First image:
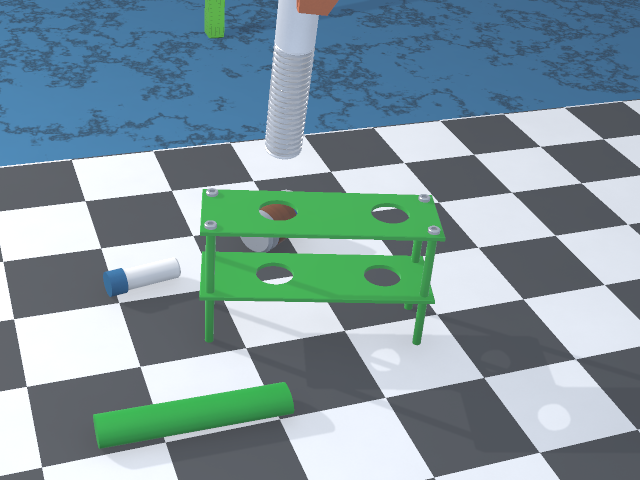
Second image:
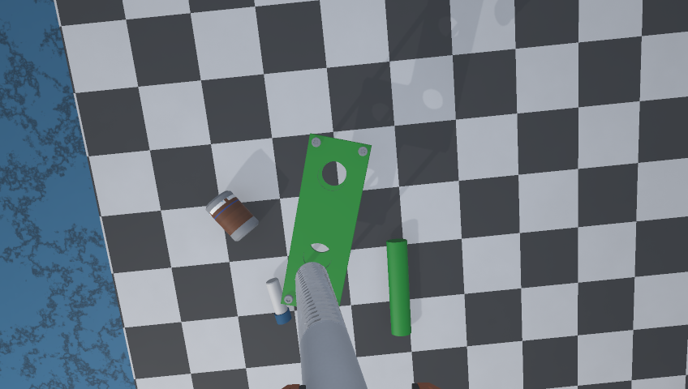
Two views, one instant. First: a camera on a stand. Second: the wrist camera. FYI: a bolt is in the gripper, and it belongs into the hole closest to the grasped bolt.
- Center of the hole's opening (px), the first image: [278, 210]
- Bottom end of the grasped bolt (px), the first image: [283, 148]
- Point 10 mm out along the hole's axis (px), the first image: [279, 194]
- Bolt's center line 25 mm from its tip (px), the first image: [287, 109]
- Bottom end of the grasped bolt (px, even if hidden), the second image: [311, 276]
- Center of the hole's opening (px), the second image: [317, 257]
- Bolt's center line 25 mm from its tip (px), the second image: [315, 296]
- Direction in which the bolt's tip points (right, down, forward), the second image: [-0.20, -0.12, 0.97]
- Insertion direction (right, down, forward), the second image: [-0.01, -0.12, 0.99]
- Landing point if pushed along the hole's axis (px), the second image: [317, 256]
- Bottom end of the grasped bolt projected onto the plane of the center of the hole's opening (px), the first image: [279, 209]
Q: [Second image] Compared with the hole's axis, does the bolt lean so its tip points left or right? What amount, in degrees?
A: 11° left
